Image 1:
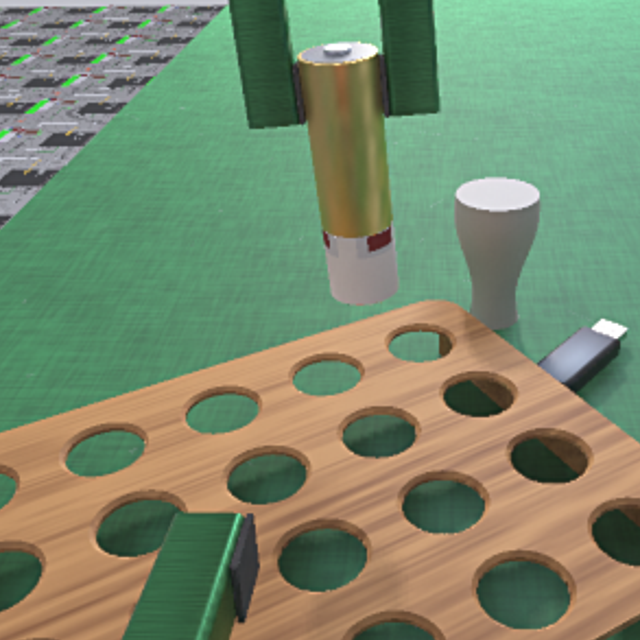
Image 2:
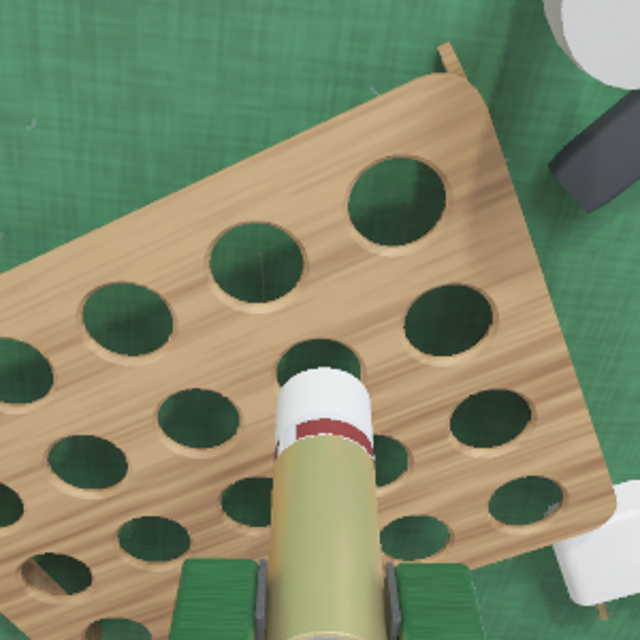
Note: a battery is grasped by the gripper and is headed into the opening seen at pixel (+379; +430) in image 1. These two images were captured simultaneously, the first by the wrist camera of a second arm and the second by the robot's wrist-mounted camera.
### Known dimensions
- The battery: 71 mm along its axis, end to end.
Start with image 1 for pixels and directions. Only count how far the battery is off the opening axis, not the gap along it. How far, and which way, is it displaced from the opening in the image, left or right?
2 mm left
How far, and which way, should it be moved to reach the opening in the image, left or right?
2 mm right
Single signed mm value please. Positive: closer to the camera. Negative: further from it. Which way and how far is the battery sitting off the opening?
-22
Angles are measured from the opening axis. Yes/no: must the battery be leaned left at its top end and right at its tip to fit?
no
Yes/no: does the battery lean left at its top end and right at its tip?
yes
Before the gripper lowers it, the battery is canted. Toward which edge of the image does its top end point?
Left
